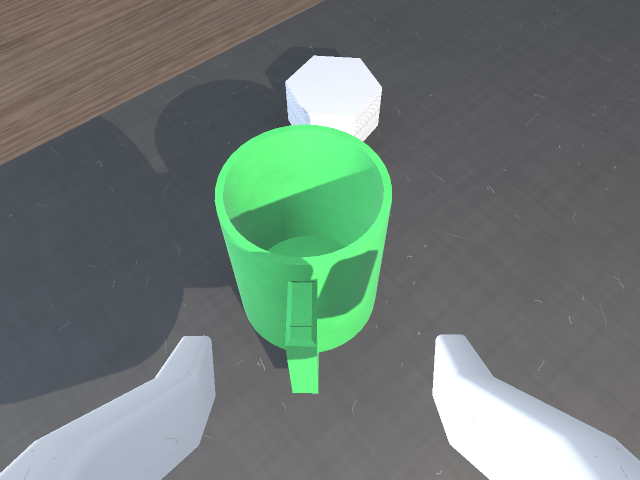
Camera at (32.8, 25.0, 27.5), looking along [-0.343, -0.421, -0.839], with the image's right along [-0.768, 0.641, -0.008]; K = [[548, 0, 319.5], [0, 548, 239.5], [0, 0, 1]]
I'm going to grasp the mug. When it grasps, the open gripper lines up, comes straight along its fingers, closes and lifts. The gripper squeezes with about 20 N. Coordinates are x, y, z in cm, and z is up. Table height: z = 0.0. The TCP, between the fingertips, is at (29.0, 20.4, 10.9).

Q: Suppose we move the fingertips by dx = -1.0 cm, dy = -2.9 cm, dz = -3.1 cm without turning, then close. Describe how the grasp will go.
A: It's held firmly, and lifts cleanly.

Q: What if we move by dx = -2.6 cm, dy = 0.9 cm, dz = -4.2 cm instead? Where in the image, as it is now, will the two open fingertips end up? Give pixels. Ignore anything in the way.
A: (300, 381) and (479, 380)

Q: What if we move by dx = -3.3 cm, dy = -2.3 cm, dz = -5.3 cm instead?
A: (268, 324) and (427, 323)

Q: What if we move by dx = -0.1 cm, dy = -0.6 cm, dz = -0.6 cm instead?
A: (209, 358) and (419, 357)

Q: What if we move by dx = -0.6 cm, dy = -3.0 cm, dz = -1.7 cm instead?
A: (188, 312) and (377, 311)
